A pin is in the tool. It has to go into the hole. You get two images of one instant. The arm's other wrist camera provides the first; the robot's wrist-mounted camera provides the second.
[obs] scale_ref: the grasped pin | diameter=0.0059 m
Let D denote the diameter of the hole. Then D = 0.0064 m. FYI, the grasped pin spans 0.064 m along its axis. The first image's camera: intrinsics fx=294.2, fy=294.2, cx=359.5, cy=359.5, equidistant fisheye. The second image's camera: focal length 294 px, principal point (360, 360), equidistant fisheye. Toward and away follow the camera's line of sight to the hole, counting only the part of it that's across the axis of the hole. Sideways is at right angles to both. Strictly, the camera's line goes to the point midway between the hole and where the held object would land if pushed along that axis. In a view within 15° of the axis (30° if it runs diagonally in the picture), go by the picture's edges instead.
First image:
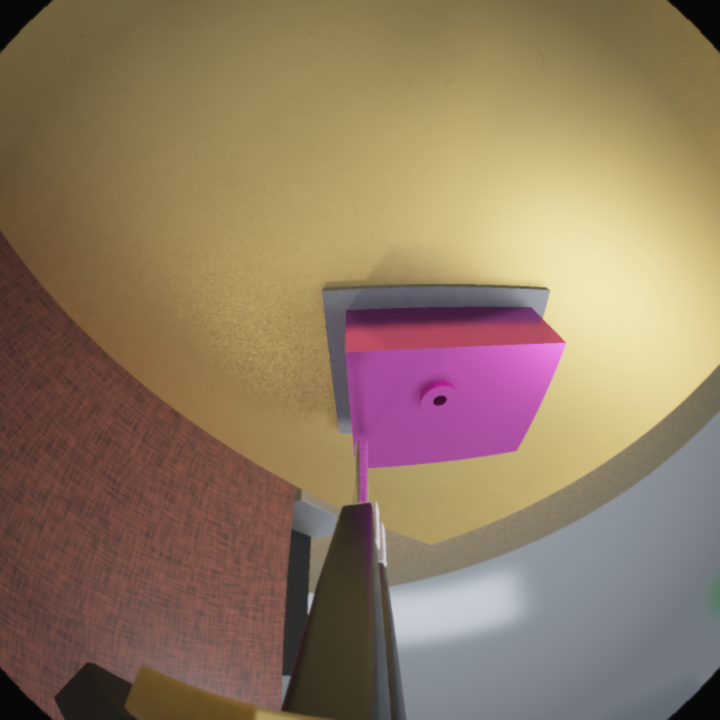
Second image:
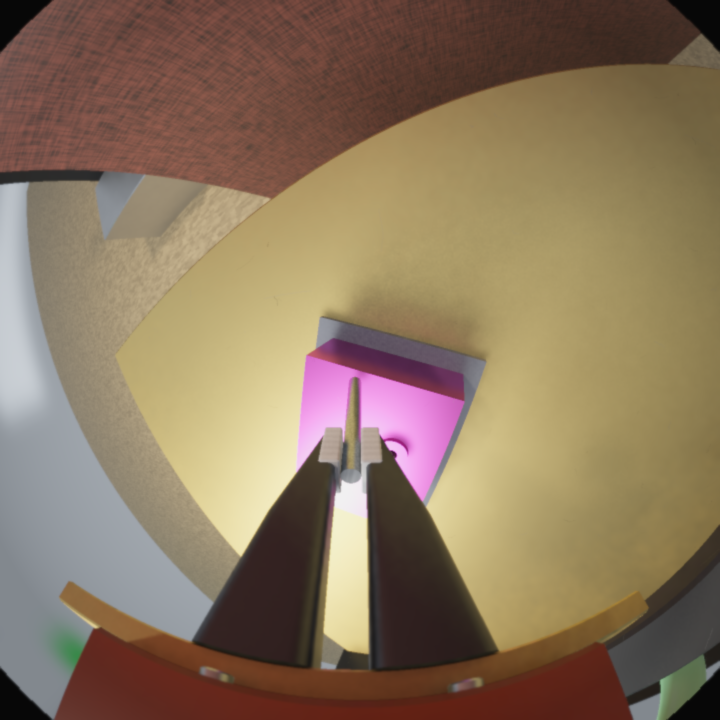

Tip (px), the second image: (355, 382)
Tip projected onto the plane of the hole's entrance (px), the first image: (361, 442)
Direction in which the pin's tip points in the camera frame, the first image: [0.02, -0.33, 0.94]
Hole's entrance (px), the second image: (391, 454)
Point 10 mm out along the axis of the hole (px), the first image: (445, 417)
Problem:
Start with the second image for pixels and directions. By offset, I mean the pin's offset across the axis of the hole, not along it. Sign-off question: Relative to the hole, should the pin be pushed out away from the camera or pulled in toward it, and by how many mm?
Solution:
Out away from the camera, 28.9 mm
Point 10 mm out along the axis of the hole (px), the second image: (386, 466)
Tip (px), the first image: (361, 444)
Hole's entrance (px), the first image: (440, 400)
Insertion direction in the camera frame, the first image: [-0.03, -0.59, 0.80]
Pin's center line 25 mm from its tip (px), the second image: (353, 408)
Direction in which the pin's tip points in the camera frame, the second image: [0.00, -0.34, 0.94]
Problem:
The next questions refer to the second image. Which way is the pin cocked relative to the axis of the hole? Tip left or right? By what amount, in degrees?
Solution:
16° left
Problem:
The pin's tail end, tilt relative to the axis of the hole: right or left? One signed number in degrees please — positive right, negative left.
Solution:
16
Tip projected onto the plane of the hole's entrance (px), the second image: (355, 381)
